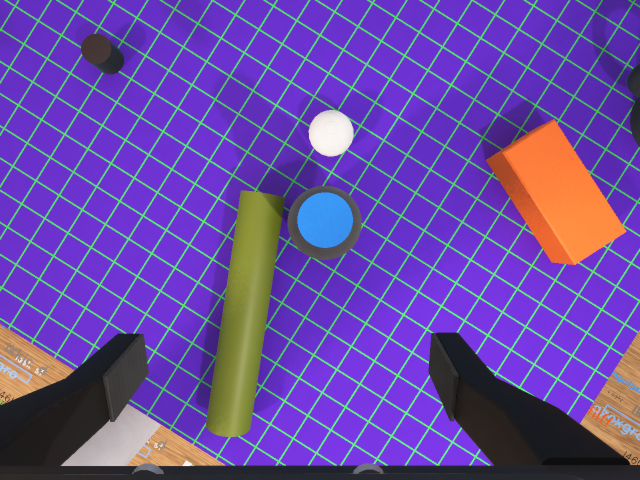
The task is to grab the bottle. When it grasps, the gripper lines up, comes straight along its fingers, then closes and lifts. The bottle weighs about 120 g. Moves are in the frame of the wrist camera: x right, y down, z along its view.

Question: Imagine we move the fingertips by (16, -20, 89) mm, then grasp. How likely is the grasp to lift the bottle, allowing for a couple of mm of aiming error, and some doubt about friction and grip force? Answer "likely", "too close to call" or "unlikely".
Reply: unlikely

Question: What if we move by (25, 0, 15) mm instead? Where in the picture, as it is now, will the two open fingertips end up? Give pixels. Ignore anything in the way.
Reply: (244, 340) and (495, 339)

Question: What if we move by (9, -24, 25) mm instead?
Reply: (203, 265) and (436, 264)
